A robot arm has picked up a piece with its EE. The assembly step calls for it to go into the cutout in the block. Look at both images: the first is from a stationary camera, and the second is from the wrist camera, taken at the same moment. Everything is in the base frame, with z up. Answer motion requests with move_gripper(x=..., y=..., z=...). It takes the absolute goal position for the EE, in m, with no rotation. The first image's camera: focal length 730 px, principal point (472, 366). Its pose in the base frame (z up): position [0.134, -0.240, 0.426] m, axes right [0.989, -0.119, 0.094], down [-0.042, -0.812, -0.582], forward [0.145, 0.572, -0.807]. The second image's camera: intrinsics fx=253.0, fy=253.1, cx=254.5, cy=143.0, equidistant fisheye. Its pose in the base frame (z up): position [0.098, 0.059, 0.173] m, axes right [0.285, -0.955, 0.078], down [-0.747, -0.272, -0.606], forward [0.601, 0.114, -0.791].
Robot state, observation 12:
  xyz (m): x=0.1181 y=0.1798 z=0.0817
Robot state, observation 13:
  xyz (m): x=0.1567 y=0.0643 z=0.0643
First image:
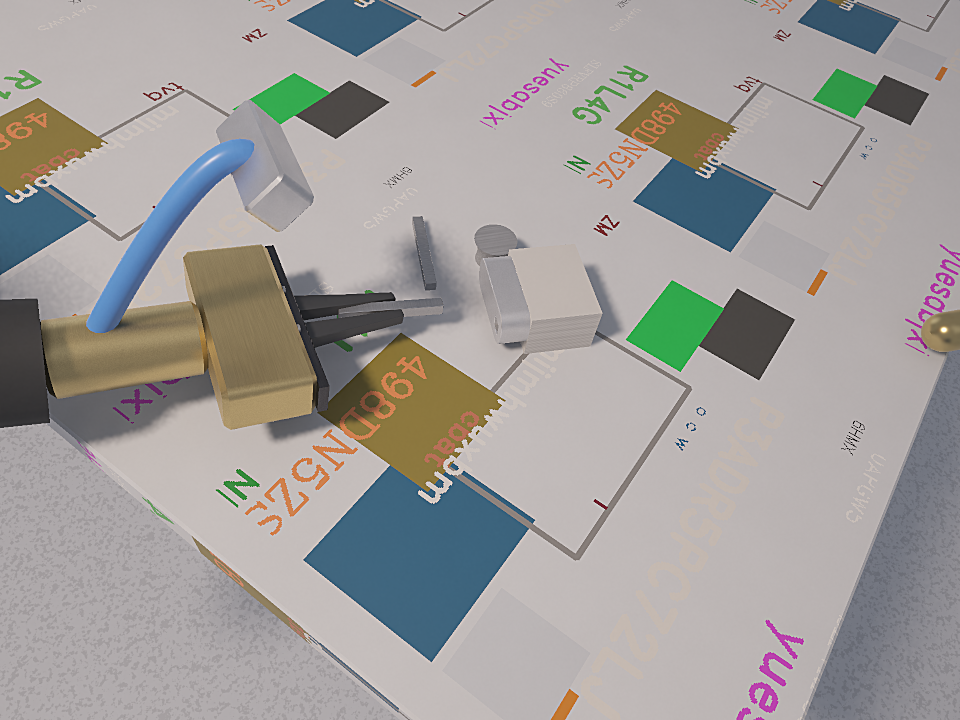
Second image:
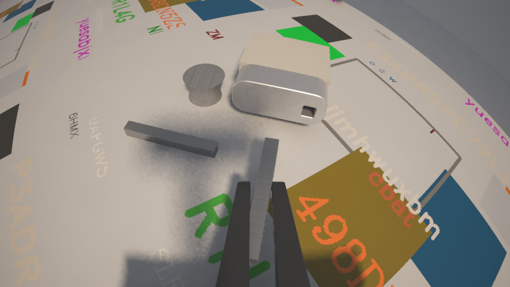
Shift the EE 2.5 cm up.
move_gripper(x=0.1567, y=0.0643, z=0.0893)
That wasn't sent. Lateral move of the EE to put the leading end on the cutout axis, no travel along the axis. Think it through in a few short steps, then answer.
Now at x=0.1567 y=0.0643 z=0.0643
Move by x=0.0017 y=-0.0193 z=-0.0015
x: 0.1567 + 0.0017 = 0.1584
y: 0.0643 - 0.0193 = 0.0450
z: 0.0643 - 0.0015 = 0.0628
Answer: move_gripper(x=0.1584, y=0.0450, z=0.0628)
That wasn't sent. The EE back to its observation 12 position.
move_gripper(x=0.1181, y=0.1798, z=0.0817)
